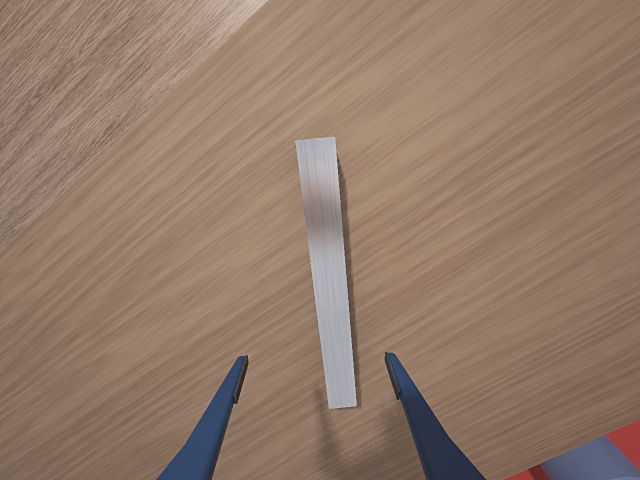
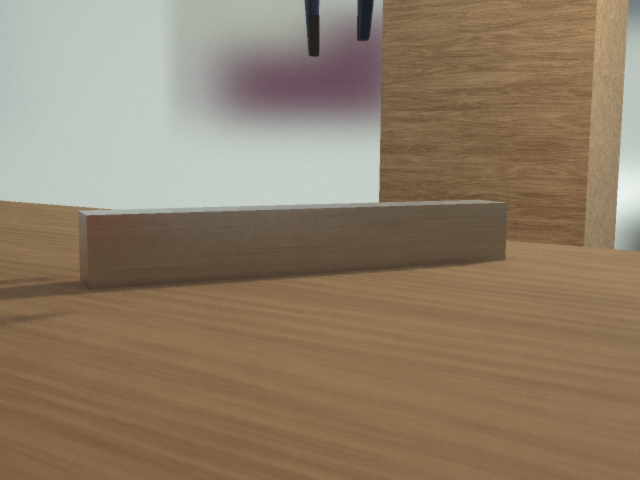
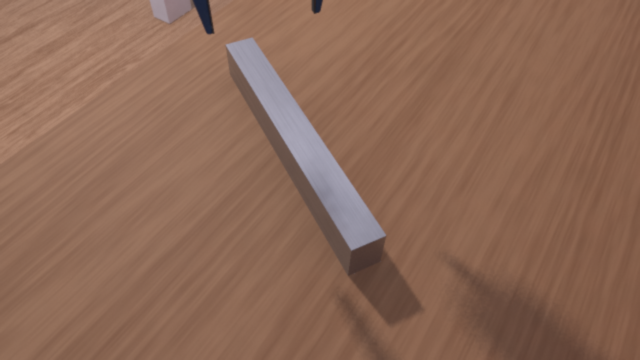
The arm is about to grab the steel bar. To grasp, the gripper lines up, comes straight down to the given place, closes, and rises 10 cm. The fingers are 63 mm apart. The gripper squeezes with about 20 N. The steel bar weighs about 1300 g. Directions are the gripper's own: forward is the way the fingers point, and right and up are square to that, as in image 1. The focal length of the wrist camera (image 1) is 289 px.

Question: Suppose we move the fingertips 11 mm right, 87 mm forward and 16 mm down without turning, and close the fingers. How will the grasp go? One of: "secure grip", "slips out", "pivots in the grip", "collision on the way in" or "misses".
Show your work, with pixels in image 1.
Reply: Open fingertips: (288, 292) and (371, 290)
Their height above the table: 23 mm
Way in: clear.
The fingers overlap it by 9 mm from their tips.
Width at the pads: 24 mm
Once gripped, the pads press on it about 5° from head-on.
Weight: about 1300 g
Center of mass: (330, 286), 0 mm horizontally from the middle of where it's gripped
The pads can hold that.
Answer: secure grip
